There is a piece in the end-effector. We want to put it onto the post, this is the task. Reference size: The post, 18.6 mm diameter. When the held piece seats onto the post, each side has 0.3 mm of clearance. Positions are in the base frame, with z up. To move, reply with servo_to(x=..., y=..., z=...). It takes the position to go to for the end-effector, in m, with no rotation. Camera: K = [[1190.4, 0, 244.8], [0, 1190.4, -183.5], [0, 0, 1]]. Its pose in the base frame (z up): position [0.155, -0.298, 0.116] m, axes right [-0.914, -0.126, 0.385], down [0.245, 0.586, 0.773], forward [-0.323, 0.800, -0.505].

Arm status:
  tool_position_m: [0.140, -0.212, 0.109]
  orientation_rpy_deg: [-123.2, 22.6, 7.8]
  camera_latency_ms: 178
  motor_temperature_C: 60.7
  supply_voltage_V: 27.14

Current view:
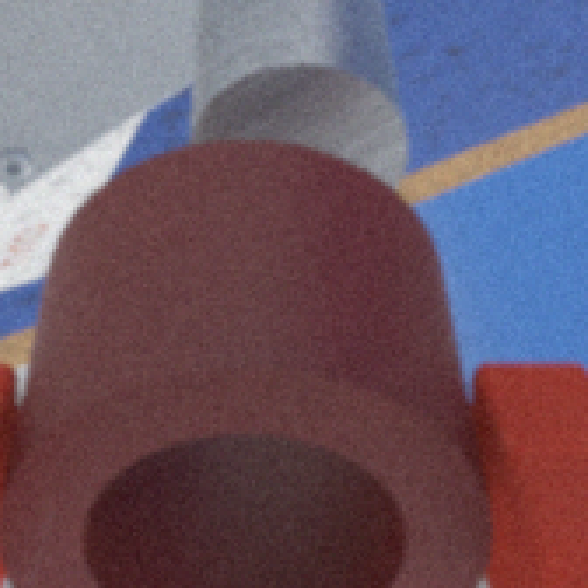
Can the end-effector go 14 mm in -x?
servo_to(x=0.126, y=-0.212, z=0.109)
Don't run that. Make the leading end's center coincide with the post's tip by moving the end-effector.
servo_to(x=0.130, y=-0.206, z=0.099)
